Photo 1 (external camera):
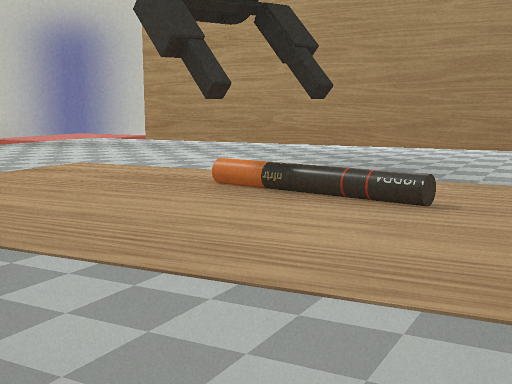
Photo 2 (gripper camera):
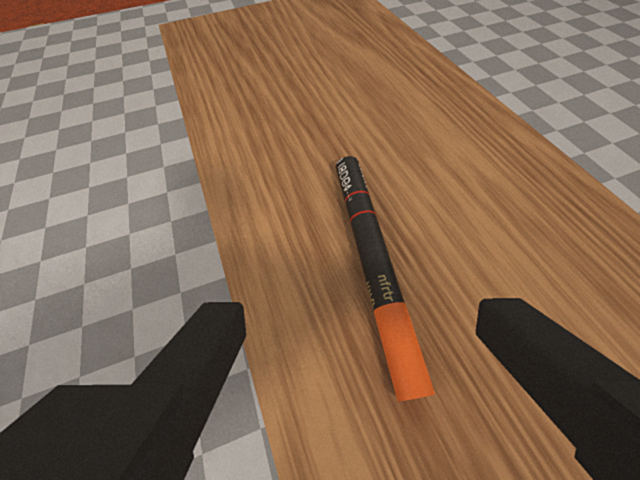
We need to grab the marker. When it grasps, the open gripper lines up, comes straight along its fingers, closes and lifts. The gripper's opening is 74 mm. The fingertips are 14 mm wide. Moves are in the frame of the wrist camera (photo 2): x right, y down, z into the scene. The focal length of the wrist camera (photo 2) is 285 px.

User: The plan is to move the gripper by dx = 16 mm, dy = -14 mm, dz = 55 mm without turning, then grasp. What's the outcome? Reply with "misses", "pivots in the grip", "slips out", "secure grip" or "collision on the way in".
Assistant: slips out

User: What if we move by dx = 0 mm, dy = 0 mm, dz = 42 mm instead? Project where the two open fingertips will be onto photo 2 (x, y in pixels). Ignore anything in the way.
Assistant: [268, 295] and [426, 292]

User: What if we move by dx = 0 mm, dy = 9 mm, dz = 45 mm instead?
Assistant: [269, 313] and [424, 311]
